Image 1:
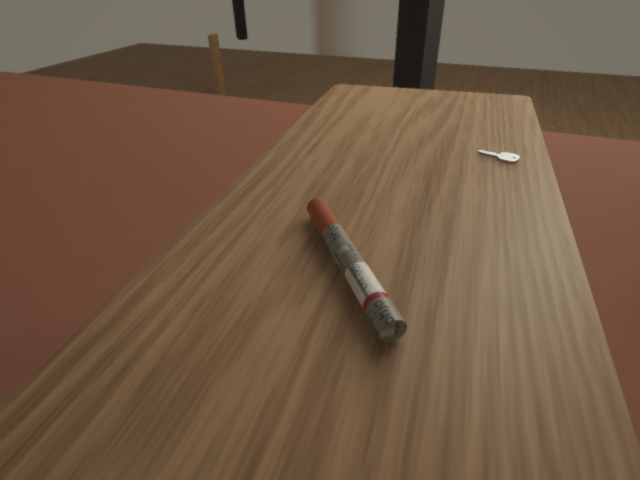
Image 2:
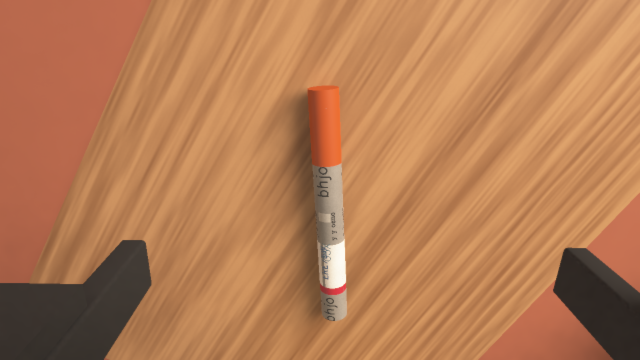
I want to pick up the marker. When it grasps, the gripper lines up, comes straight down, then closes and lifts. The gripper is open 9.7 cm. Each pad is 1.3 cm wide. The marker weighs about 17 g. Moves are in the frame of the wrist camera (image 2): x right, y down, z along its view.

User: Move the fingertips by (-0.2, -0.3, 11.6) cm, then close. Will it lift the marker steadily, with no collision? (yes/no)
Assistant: no

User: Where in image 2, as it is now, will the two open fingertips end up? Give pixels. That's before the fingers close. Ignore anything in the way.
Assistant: (238, 210) and (424, 214)

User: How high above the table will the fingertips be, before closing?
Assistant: 2.7 cm
